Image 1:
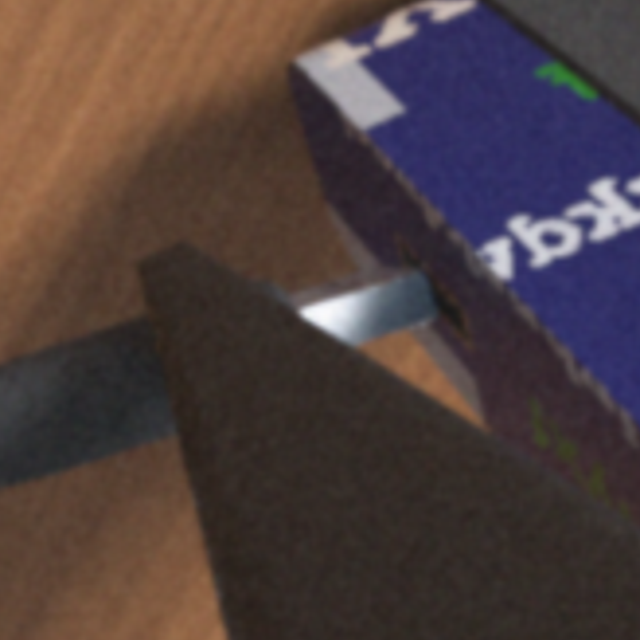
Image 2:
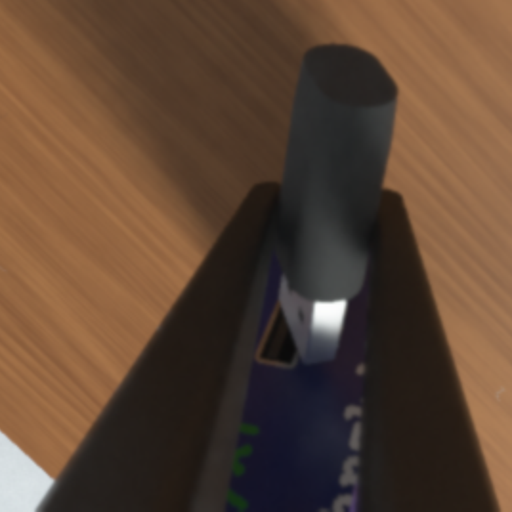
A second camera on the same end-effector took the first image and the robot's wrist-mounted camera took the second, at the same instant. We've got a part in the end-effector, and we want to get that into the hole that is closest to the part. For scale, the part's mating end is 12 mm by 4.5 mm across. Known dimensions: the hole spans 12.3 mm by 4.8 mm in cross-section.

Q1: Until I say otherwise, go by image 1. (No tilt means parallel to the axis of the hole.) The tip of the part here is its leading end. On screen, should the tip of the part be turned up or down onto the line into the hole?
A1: up

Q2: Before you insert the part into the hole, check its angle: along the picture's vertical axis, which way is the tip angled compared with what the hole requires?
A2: Down

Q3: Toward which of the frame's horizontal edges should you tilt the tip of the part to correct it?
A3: Toward the top edge

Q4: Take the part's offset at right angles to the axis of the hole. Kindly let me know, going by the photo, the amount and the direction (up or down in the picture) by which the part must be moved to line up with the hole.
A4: Down, 1 mm

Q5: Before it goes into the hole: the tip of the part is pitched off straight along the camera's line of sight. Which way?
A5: Away from the lens

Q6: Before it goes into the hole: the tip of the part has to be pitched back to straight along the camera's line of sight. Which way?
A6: Toward the lens

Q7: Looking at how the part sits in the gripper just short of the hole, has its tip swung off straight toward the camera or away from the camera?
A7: Its tip has swung 7° away from the camera.

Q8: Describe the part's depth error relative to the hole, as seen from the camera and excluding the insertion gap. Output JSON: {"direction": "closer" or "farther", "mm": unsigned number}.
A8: {"direction": "closer", "mm": 4}

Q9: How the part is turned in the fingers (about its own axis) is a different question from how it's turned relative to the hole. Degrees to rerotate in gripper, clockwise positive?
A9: +24°

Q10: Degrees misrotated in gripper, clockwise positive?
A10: -24°

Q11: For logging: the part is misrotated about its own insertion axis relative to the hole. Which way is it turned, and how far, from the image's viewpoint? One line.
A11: counterclockwise 34 degrees

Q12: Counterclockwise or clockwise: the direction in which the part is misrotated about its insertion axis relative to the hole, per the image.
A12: counterclockwise

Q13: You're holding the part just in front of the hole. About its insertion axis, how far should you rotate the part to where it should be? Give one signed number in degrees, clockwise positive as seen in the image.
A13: +34°
